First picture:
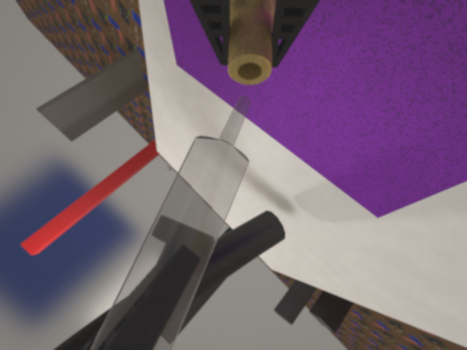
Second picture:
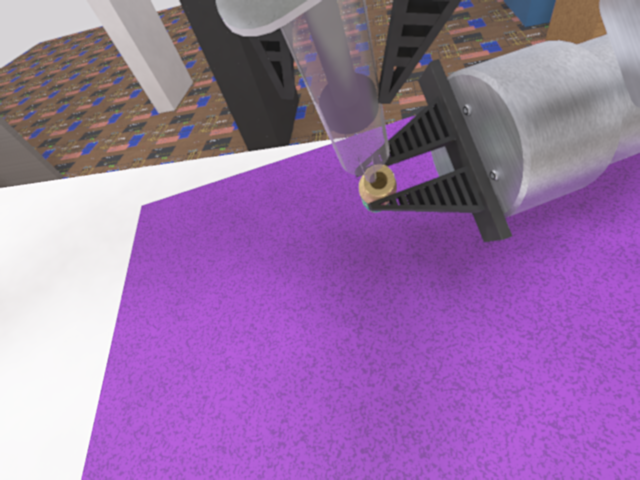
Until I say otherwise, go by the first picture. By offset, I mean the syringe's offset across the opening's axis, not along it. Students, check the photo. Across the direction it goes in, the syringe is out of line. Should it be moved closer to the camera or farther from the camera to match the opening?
Closer
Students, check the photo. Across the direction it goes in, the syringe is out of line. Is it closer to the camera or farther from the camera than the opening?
Farther
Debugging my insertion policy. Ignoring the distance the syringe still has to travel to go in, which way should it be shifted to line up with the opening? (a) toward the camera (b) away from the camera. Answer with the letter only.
a
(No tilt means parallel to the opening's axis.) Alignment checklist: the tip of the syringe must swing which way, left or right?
left
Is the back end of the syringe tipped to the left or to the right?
left
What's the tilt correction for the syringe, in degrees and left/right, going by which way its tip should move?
20° left
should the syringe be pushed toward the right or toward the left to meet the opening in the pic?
toward the right
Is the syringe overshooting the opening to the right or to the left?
left
